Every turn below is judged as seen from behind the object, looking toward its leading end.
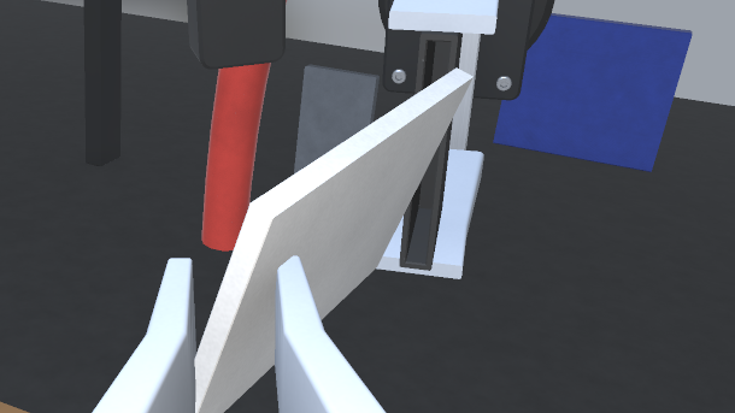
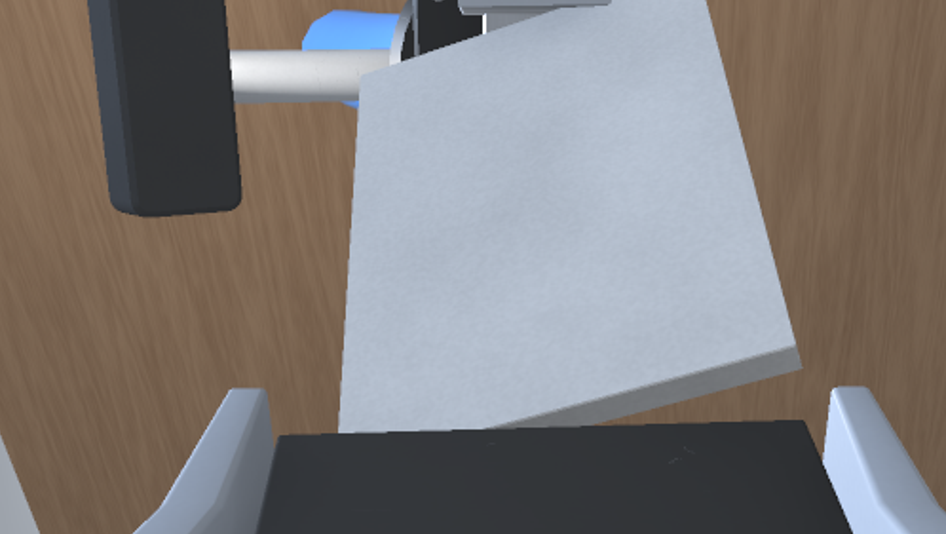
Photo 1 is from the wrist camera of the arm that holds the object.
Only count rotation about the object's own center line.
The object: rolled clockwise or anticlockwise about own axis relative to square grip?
clockwise
